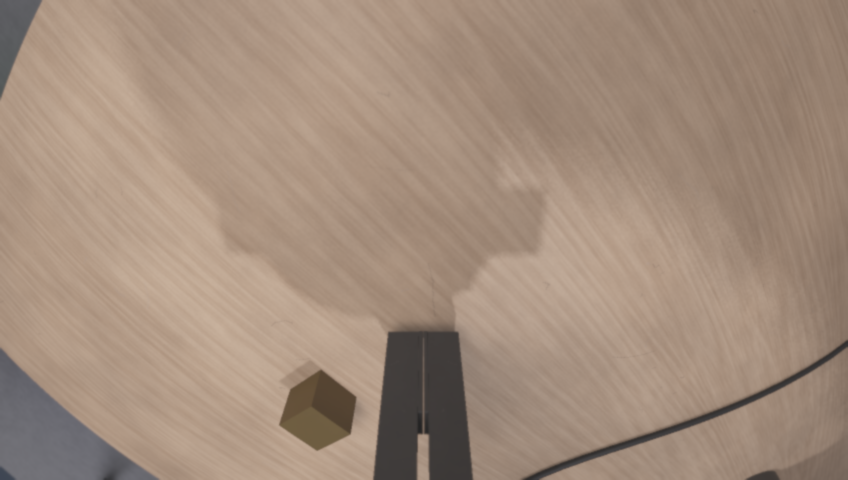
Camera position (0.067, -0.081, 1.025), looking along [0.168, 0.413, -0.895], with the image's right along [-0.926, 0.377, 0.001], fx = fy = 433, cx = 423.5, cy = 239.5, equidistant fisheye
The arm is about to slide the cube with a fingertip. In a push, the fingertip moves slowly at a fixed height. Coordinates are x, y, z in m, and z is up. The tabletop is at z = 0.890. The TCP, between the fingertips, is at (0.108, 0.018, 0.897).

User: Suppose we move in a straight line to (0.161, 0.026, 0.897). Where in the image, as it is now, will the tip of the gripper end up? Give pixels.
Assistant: (314, 388)

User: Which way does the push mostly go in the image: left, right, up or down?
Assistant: left

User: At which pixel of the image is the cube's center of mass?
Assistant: (318, 411)

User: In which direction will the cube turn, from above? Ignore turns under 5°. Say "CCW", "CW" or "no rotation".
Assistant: CCW
